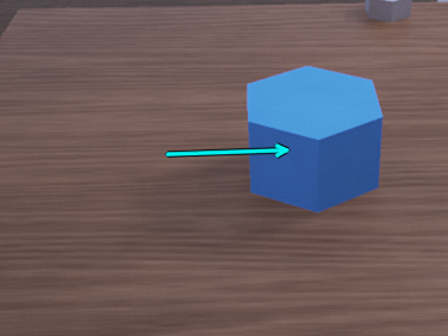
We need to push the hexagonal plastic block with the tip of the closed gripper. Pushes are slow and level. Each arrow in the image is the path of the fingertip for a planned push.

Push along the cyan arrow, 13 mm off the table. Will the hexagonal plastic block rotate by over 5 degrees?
No.

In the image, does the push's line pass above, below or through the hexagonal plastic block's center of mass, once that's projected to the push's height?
Through it

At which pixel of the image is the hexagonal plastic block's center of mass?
(312, 135)

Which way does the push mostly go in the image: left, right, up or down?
right

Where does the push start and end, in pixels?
From (167, 154) to (286, 150)
